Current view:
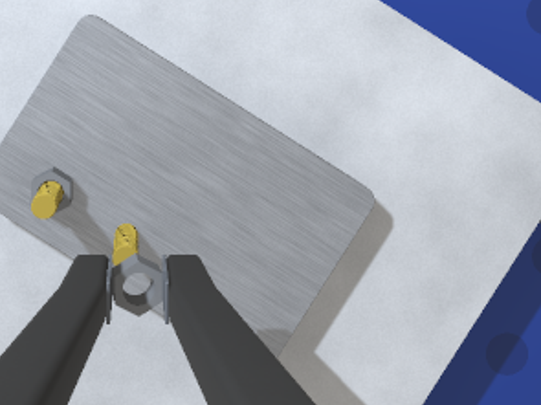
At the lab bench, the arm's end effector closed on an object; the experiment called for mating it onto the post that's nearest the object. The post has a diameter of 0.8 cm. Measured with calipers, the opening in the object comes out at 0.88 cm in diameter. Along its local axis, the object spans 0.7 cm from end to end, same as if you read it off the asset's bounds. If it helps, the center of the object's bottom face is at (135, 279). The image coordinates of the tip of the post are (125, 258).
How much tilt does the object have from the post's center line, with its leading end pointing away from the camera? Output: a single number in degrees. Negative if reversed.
1
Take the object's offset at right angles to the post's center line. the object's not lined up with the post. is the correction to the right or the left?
to the left
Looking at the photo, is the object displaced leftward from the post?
No
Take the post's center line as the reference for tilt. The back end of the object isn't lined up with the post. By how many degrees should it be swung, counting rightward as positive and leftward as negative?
-8°
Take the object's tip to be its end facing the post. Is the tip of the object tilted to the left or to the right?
The tip is tilted to the left.
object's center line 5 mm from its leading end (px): (138, 286)
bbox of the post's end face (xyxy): [112, 246, 137, 271]
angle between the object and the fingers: 8 deg
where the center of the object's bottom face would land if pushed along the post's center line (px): (135, 259)
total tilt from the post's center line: 8 deg
